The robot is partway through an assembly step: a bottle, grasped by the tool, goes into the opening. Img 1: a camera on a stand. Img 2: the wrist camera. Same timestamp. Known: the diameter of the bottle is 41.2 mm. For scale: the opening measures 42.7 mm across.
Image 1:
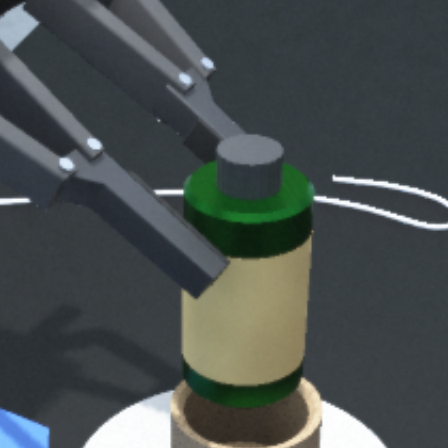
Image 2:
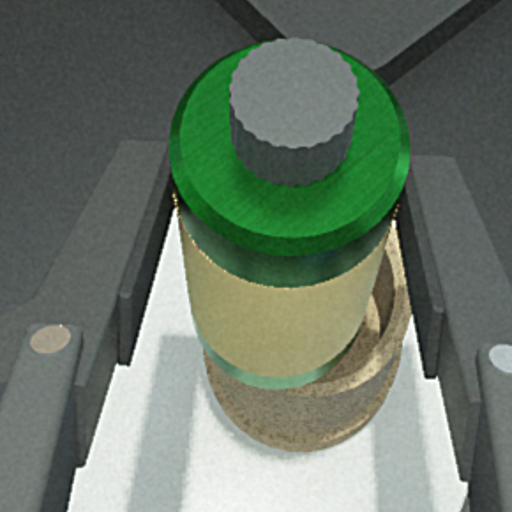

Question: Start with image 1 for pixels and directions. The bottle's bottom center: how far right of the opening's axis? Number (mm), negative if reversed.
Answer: -1.9
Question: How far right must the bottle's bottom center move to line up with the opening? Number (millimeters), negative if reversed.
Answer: +1.9
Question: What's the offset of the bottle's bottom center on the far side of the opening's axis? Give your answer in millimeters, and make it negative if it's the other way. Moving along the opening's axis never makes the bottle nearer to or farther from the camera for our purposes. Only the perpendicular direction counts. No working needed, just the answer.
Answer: +9.7
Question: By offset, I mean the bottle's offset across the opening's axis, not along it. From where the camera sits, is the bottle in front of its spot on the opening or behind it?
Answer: behind
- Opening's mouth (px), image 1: [246, 405]
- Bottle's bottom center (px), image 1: [242, 375]
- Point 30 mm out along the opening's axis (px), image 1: [249, 332]
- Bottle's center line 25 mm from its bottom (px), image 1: [244, 314]
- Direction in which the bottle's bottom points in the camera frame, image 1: [-0.01, 0.81, 0.58]
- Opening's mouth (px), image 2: [310, 278]
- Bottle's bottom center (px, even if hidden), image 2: [278, 294]
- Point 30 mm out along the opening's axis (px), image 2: [318, 225]
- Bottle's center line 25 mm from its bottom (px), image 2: [281, 250]
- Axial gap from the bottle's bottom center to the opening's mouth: 5.4 mm
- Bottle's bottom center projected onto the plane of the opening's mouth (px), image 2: [277, 303]
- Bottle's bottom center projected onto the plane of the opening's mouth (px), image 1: [241, 388]
